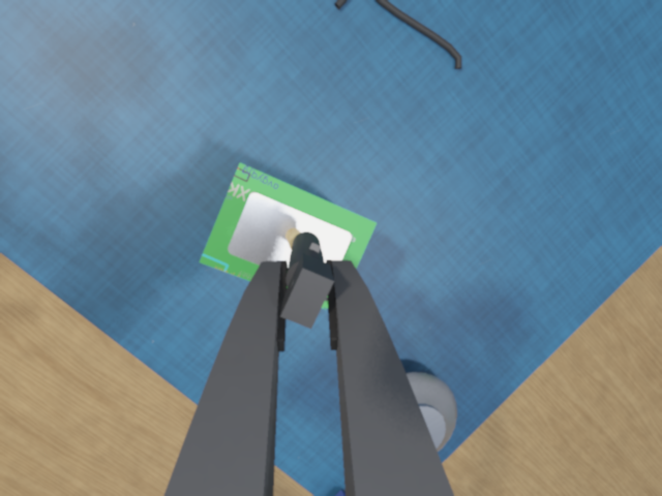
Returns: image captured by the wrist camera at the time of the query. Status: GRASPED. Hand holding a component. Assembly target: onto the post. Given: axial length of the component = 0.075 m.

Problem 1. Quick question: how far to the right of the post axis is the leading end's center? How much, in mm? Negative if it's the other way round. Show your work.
Leading end at (306, 245), post at (298, 244)
Gap along the axis ≈ 0.9 mm
Pushed straight on, it lands at (306, 244)
Its miss has a component of 7.6 px right
Scale that way ≈ 2.14 px/mm
Offset = 7.6 / 2.14 = 3.6 mm
Answer: 3.6

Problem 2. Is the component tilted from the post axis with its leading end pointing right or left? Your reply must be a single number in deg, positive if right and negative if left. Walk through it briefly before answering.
Leading end at (306, 245)
50 mm back along its center line: (306, 275)
If it were straight, that would be at (322, 269)
The difference has a component of 15.7 px left
At about 2.89 px/mm, that's 15.7 / 2.89 = 5.4 mm
Its back end leans asin(5.4 / 50) = 6° that way, so its leading end points right
Answer: 6

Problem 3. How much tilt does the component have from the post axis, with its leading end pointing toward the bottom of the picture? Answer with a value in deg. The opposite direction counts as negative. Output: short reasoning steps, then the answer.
Leading end at (306, 245)
50 mm back along its center line: (306, 275)
If it were straight, that would be at (322, 269)
The difference has a component of 4.9 px toward the bottom of the picture
At about 2.83 px/mm, that's 4.9 / 2.83 = 1.7 mm
Its back end leans asin(1.7 / 50) = 2° that way, so its leading end points toward the top of the picture
Answer: -2

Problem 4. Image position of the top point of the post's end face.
(298, 235)

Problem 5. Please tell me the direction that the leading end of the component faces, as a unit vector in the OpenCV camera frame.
[-0.06, -0.21, 0.98]
